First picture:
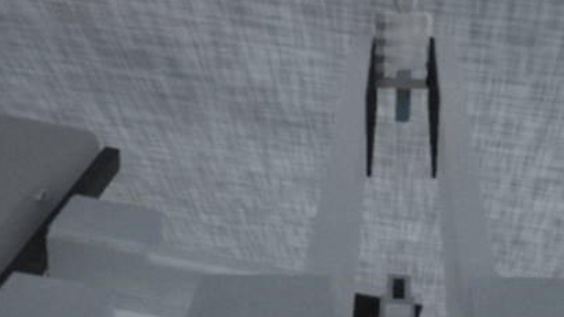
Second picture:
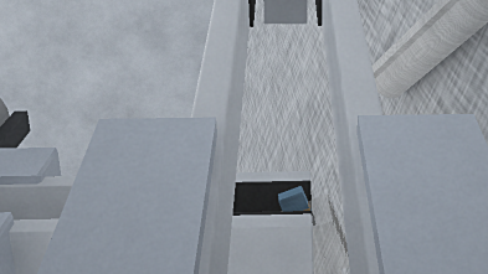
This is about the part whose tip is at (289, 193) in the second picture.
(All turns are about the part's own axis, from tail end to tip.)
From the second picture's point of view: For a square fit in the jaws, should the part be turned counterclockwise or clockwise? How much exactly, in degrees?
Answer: Clockwise, 5°
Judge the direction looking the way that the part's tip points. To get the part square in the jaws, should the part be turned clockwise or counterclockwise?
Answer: Counterclockwise
